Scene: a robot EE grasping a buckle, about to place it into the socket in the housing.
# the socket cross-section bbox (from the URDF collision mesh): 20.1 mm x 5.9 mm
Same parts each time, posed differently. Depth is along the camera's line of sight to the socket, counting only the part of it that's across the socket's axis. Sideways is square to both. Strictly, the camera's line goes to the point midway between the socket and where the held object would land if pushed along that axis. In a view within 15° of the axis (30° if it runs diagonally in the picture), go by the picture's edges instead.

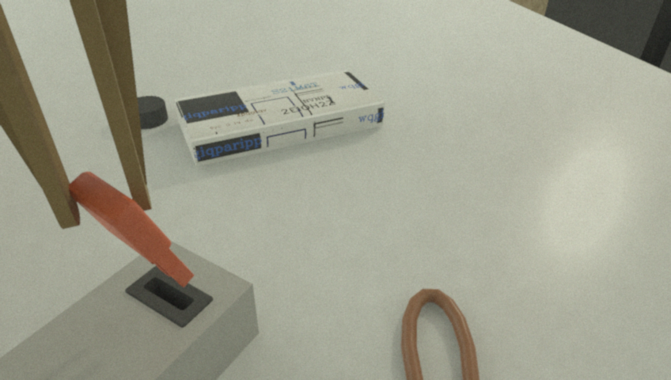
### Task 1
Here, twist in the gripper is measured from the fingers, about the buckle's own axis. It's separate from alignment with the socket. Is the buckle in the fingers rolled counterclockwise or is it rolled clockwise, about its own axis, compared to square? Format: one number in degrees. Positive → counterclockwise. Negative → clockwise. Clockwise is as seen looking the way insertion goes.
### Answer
32.4
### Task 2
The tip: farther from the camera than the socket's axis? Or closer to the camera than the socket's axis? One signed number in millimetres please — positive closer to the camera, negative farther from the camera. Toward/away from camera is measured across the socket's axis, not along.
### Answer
5
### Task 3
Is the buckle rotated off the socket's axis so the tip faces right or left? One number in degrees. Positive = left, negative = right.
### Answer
-17.3
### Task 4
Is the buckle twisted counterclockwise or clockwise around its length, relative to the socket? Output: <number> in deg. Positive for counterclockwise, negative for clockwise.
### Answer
-5.1
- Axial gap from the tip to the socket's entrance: 15 mm

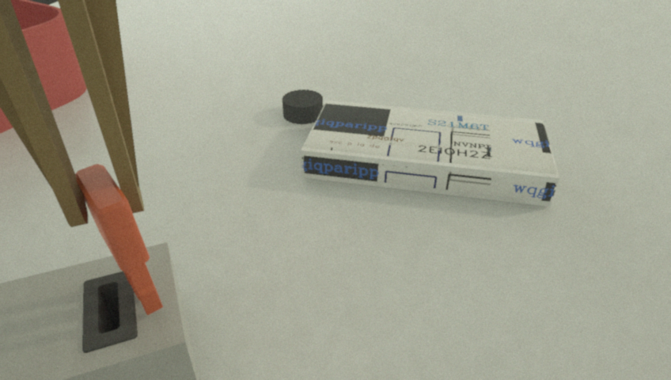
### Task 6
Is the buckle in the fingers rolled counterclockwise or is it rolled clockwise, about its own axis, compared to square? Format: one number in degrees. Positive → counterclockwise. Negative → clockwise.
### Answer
15.3
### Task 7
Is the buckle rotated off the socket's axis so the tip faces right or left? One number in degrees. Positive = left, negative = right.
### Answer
-2.9
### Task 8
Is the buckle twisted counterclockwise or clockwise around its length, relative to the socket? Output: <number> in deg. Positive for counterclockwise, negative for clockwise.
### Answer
15.3
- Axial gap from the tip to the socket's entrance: 1 mm

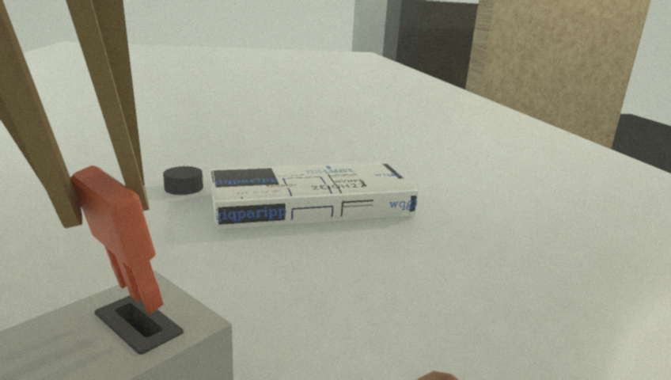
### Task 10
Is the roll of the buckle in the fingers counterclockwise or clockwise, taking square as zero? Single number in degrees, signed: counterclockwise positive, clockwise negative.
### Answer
27.6
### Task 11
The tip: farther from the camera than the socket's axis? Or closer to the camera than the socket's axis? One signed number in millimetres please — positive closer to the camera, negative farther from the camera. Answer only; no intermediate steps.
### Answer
-1
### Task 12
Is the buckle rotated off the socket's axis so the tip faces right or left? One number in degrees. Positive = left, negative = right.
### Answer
-8.7
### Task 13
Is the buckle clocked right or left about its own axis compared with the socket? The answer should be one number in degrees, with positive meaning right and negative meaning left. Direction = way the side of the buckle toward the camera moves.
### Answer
0.6
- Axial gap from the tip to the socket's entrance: 8 mm

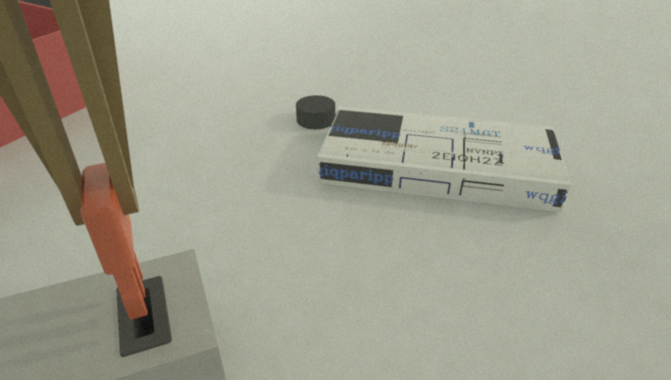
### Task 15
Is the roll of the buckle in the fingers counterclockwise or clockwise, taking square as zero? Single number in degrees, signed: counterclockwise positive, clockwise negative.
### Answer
0.0
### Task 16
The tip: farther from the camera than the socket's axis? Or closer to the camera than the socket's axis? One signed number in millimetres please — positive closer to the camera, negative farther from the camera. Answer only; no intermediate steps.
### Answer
0
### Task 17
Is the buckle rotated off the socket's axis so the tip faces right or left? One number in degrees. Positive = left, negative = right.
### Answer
0.0
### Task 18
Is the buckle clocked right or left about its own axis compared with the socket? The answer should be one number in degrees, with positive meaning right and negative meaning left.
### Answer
0.0
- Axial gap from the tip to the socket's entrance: 7 mm

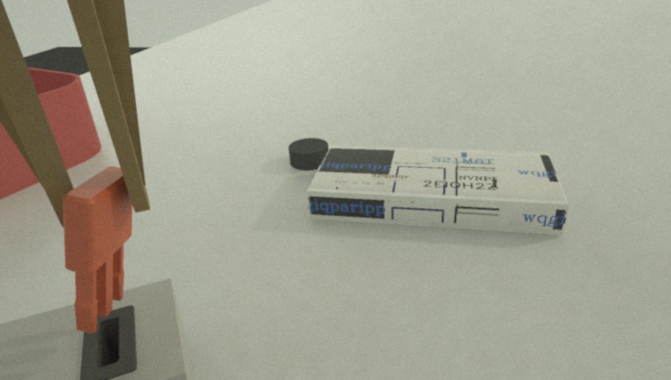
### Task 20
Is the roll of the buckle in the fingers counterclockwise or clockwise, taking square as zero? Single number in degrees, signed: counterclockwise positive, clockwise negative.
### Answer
-26.7
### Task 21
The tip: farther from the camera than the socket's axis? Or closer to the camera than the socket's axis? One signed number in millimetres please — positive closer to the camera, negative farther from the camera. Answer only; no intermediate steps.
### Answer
-2
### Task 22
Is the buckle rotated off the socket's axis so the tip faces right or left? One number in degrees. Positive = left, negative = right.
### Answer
14.5
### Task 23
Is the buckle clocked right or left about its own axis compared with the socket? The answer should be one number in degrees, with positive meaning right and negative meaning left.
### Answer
-26.7
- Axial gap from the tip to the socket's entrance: 9 mm

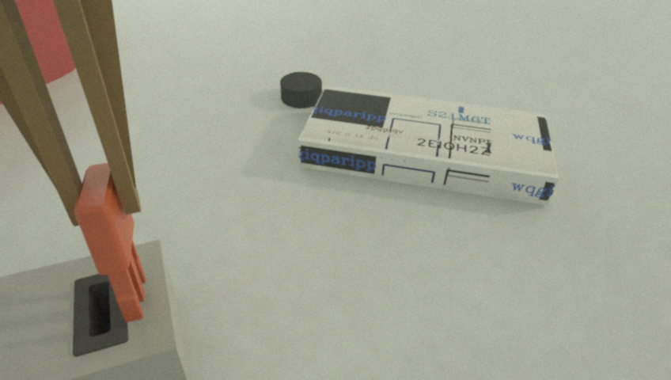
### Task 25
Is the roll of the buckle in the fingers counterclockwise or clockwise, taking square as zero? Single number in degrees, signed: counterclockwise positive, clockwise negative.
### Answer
-6.6
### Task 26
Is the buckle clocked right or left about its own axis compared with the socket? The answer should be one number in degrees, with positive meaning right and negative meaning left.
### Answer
-5.8
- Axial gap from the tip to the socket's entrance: 1 mm

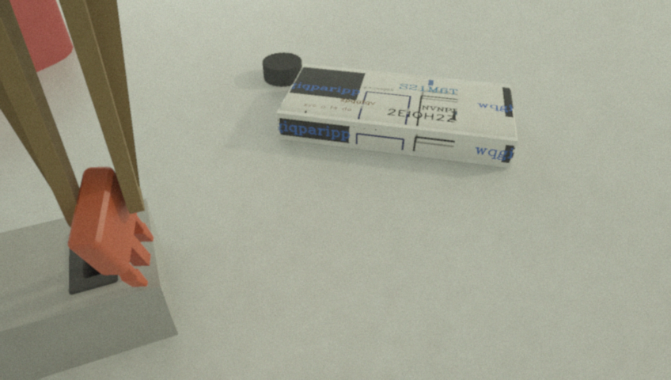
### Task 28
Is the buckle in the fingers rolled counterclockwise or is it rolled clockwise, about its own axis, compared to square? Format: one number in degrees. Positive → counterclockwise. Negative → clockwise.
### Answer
-17.0
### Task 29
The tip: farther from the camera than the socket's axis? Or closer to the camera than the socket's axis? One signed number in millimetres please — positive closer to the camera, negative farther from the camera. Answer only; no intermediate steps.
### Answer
16
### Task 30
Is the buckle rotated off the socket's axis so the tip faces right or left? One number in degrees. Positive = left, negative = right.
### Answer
-10.3
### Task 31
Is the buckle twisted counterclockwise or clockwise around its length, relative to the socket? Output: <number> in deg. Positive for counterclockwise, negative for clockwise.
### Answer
-18.7
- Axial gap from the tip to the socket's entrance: 3 mm

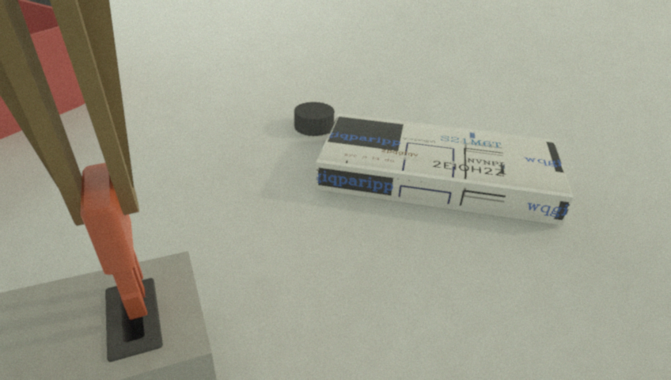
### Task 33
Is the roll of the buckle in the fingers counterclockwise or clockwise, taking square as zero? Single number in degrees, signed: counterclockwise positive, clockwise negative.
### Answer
-0.3
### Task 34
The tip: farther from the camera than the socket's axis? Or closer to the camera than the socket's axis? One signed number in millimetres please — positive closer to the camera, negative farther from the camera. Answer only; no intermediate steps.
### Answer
-5
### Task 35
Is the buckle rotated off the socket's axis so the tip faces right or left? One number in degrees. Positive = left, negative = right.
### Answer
-2.5
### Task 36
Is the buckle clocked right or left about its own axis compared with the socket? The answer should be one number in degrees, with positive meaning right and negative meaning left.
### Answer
-0.3
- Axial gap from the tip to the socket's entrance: 2 mm
